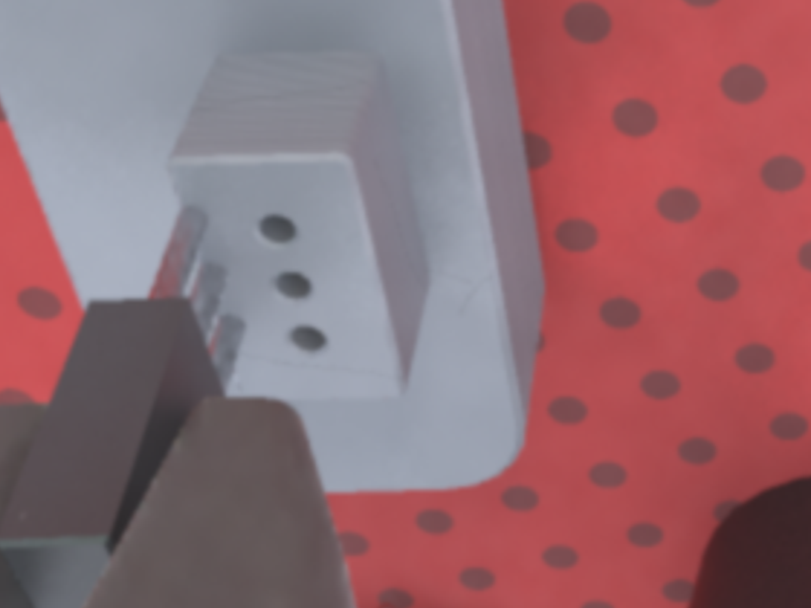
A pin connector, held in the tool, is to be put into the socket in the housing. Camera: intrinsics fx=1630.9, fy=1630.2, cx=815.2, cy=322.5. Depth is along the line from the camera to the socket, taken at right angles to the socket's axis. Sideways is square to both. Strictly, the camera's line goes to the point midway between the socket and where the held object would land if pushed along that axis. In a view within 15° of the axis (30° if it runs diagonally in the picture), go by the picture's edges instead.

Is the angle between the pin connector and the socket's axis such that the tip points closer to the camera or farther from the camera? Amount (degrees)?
closer, 2.6 deg
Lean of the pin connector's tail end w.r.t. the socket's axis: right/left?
right
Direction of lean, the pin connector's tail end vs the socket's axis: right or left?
right
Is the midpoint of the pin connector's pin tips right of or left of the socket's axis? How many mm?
left, 5.4 mm
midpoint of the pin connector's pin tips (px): [213, 272]
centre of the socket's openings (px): [292, 288]
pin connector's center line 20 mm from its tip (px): [142, 492]
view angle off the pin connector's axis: 45.0 deg
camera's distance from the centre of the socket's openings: 12.2 cm
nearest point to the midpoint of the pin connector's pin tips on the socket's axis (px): [290, 292]
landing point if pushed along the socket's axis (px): [214, 268]
